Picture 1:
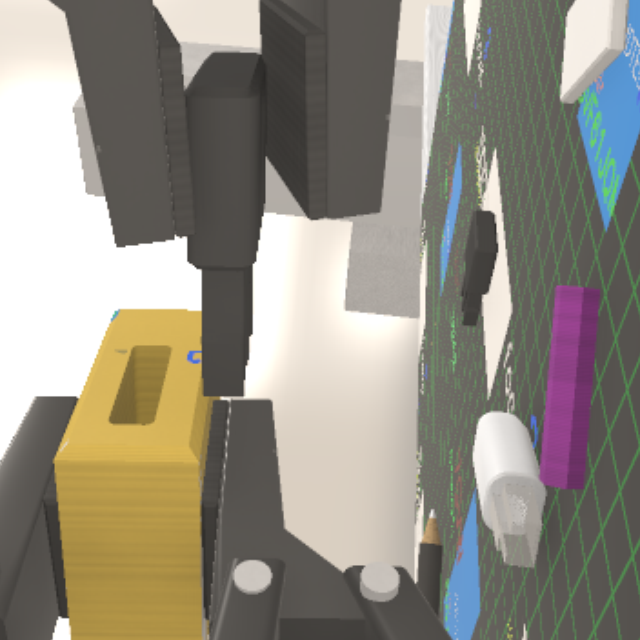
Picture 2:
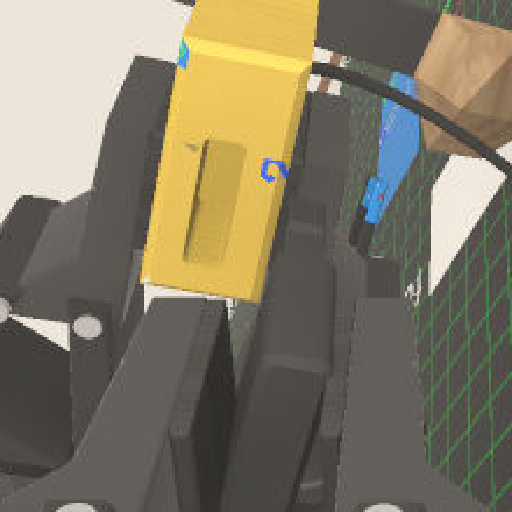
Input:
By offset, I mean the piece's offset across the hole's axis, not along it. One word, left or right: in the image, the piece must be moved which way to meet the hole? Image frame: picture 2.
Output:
left

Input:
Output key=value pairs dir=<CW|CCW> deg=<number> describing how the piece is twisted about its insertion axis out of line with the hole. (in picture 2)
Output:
dir=CW deg=2

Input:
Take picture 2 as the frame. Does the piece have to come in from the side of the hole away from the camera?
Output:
Yes

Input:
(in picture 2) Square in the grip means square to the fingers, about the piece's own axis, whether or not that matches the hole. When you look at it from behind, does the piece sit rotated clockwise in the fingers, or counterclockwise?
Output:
clockwise
